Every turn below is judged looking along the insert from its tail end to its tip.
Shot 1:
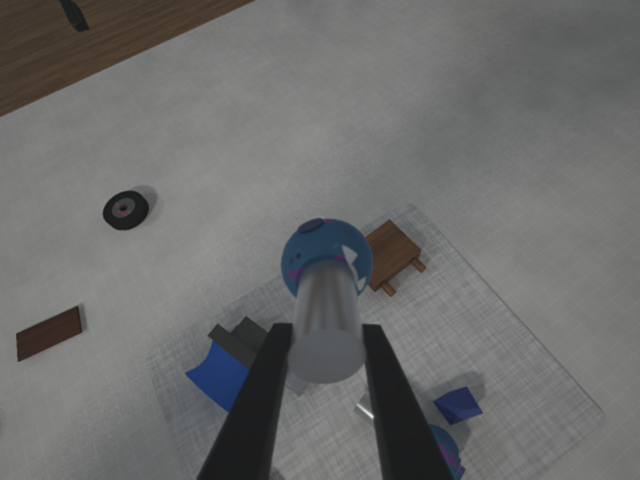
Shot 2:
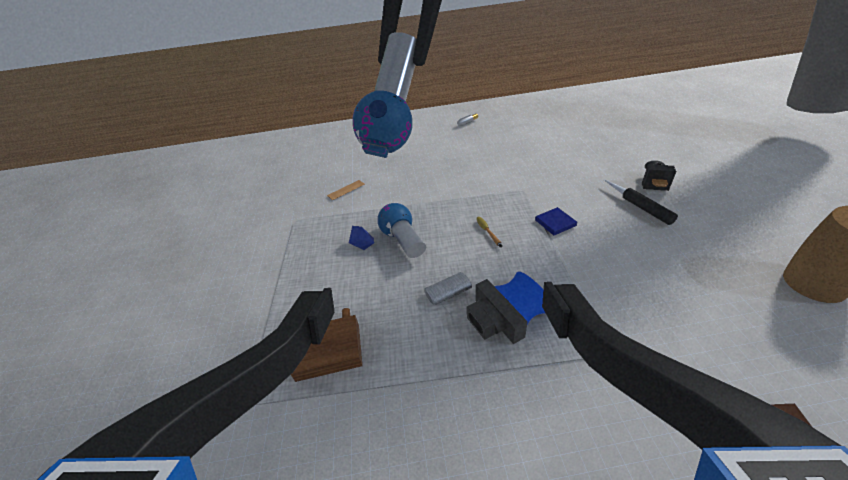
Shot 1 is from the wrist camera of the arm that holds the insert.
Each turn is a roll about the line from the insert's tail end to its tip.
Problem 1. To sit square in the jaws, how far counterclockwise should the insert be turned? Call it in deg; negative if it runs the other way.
-21
